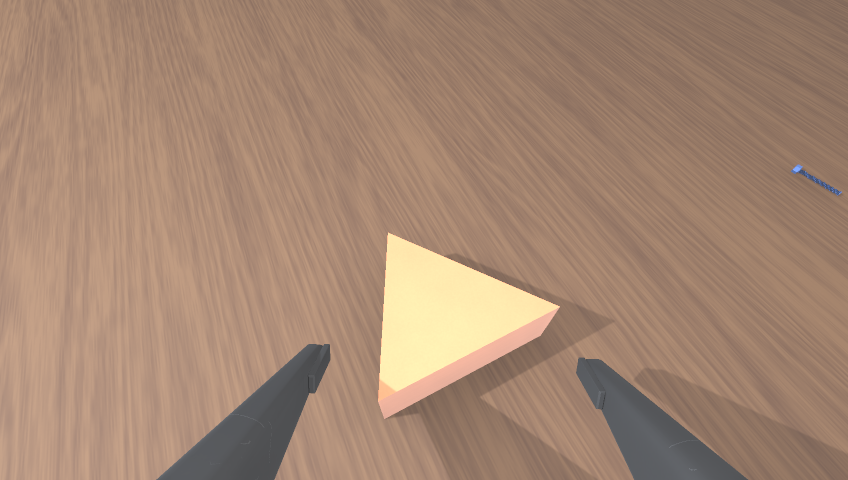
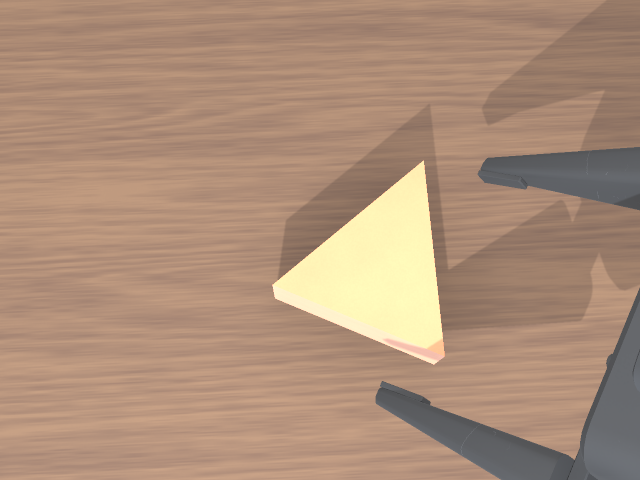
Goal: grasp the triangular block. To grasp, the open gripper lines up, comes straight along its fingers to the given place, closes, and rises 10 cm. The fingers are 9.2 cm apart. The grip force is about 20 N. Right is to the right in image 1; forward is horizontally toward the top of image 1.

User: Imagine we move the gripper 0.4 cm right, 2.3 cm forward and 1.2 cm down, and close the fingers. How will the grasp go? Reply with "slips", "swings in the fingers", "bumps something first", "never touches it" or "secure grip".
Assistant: secure grip

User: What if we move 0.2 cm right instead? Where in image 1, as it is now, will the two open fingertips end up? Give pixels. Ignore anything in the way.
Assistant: (334, 351) and (581, 364)
